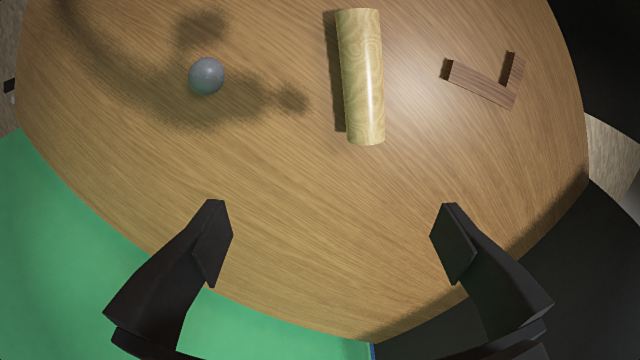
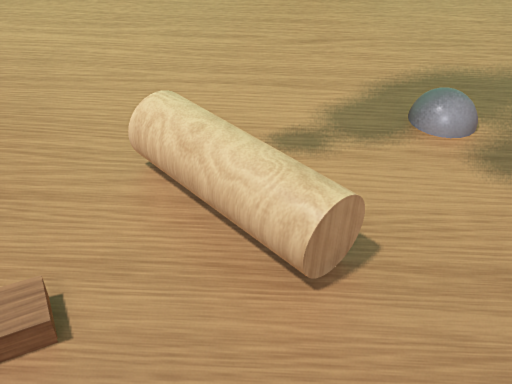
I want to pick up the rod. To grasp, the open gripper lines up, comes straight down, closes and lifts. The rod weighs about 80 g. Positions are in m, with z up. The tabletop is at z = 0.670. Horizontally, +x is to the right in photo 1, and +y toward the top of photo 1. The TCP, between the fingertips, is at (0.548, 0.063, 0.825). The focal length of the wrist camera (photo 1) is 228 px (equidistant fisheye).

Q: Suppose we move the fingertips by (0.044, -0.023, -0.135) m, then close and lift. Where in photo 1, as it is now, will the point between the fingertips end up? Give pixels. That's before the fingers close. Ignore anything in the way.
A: (370, 147)

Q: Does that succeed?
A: No

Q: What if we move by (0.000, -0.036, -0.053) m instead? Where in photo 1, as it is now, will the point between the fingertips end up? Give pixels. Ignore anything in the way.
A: (329, 210)

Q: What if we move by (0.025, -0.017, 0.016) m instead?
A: (393, 275)

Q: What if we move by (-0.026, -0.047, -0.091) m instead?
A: (296, 193)

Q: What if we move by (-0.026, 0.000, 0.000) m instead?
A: (274, 221)
